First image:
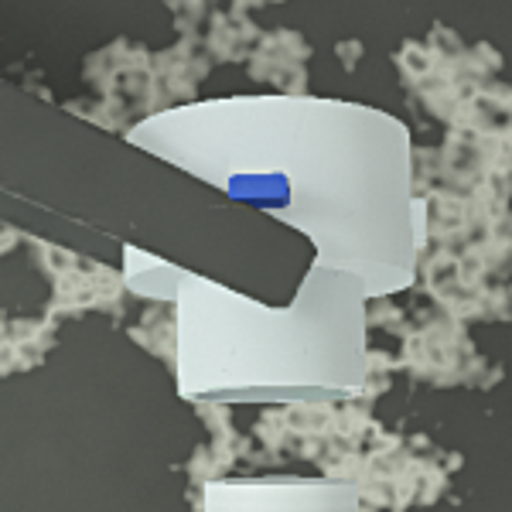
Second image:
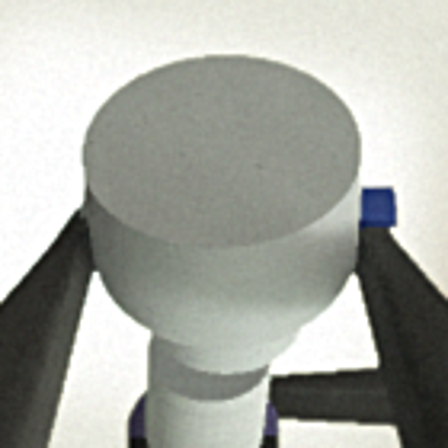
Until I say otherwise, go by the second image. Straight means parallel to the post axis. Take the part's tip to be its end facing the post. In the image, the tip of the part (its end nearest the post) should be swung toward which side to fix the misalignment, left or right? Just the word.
left
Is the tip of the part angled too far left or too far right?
Too far right
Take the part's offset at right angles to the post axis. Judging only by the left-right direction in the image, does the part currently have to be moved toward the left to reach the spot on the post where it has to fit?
Yes
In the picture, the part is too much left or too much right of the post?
Too much right
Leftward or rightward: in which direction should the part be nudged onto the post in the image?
Leftward
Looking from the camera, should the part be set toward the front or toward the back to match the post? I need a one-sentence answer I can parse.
It should be set toward the back.
